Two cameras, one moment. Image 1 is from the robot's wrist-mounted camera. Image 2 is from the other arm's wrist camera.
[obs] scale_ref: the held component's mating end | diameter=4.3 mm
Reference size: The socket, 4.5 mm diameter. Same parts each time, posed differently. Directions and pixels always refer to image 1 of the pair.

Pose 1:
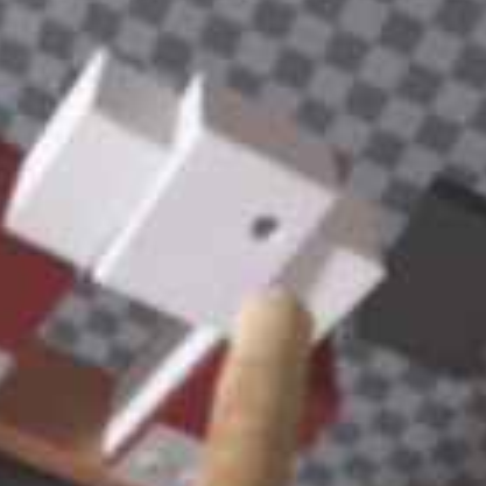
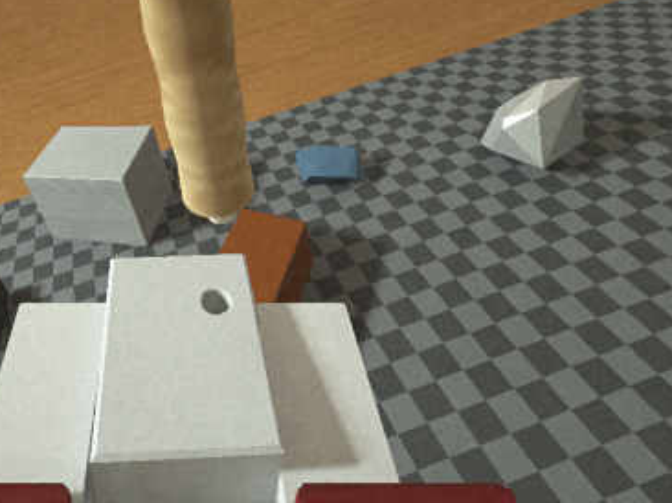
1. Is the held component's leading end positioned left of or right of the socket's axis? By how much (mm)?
Right, 1.1 mm

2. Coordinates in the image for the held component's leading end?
[280, 300]

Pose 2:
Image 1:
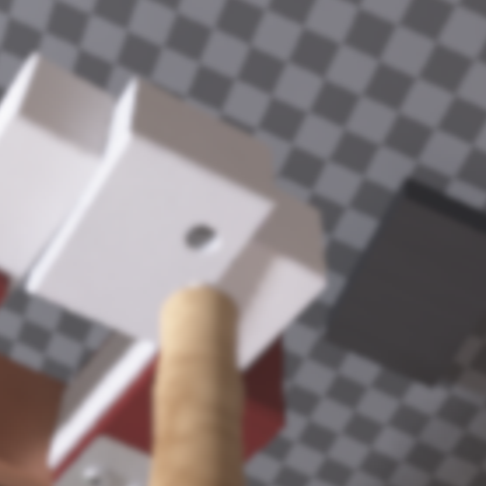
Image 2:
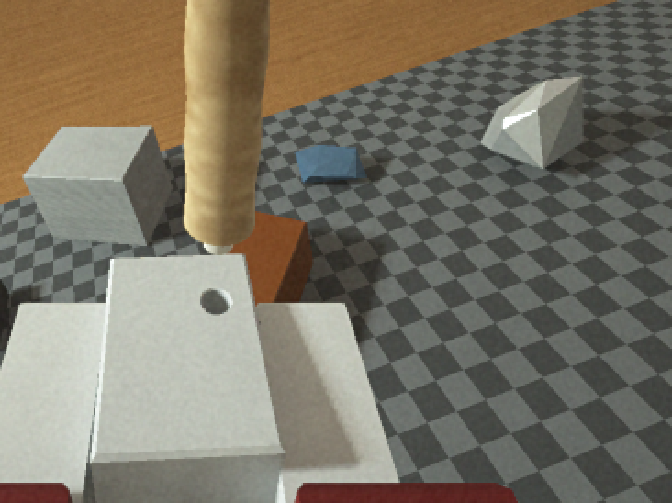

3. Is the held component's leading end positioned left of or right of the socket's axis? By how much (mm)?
0.0 mm

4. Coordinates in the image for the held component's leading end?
[201, 293]

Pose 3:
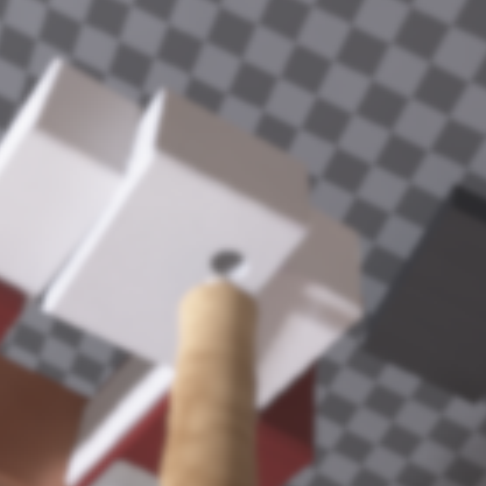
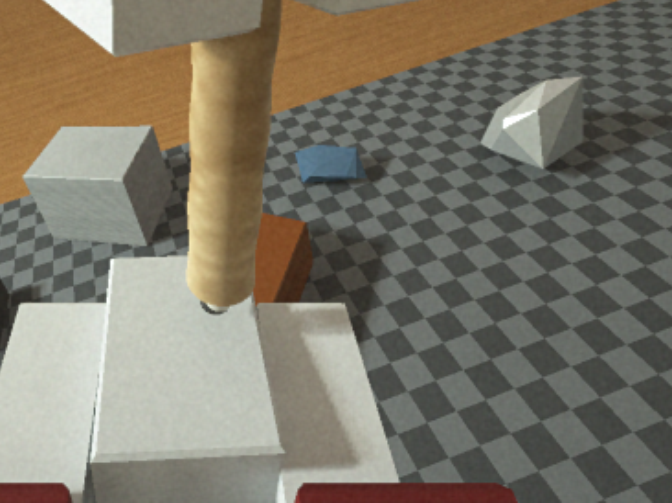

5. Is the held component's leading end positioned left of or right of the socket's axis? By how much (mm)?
Left, 0.7 mm

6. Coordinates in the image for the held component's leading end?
[221, 288]
